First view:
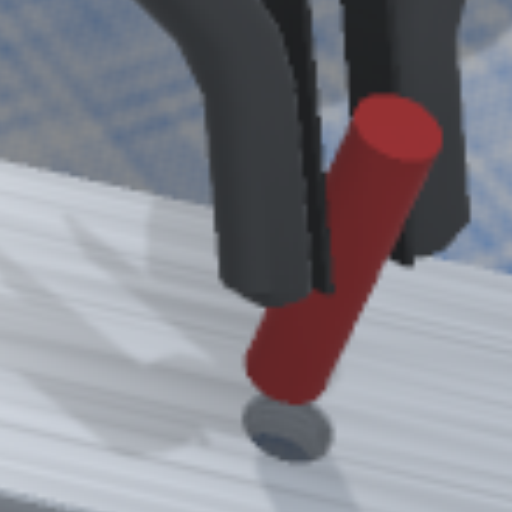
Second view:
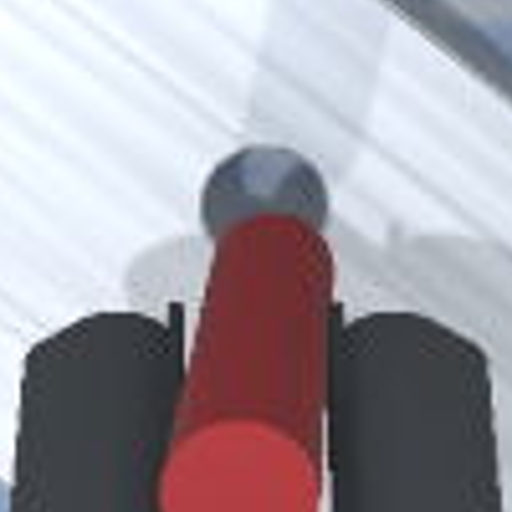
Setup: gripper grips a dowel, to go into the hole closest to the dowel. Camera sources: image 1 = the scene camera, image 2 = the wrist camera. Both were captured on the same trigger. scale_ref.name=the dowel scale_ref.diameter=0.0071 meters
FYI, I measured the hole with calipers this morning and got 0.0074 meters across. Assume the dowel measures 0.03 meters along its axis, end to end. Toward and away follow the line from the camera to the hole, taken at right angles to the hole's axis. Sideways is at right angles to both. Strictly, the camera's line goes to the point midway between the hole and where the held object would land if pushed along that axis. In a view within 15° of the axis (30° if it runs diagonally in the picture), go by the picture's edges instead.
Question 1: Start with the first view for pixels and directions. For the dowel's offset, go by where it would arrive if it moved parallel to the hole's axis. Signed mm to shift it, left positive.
-2 mm

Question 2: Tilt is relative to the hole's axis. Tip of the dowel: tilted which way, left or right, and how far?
4.1° to the left

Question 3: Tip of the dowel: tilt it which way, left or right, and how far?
4.1° to the right

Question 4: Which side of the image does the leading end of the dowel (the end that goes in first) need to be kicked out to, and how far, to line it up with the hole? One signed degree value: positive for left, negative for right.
-4.1°

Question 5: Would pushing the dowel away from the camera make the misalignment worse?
Yes

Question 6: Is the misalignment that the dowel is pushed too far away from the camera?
Yes

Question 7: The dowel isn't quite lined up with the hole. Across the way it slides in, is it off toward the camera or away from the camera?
away
